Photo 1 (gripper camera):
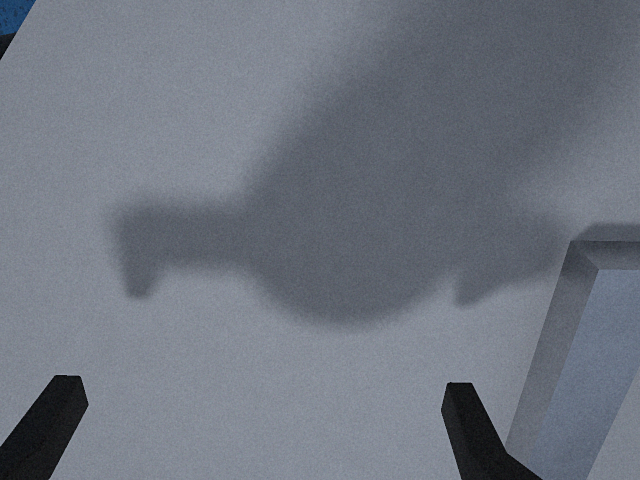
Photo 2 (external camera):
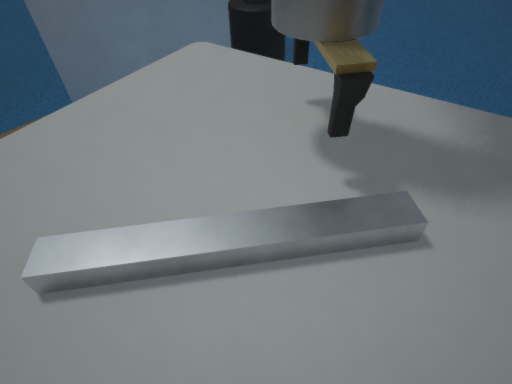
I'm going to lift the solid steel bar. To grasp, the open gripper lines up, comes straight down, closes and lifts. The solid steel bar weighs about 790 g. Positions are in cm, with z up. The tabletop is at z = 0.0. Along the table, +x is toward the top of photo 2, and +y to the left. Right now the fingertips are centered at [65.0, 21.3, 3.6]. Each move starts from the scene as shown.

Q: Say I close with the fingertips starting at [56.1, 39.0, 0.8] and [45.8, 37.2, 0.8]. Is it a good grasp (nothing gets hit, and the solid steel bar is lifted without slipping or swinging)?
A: No.

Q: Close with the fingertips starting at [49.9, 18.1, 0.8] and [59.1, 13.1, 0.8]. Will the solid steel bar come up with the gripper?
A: No.

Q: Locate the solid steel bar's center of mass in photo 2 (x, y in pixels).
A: [233, 239]

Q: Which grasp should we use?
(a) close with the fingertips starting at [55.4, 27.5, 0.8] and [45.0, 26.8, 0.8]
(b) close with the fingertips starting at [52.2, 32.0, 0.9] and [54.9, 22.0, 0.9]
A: (a)

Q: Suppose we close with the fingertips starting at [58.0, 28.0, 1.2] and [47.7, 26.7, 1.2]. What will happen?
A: It's held firmly, and lifts cleanly.

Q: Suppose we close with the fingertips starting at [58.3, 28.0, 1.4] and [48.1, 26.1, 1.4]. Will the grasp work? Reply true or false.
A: true
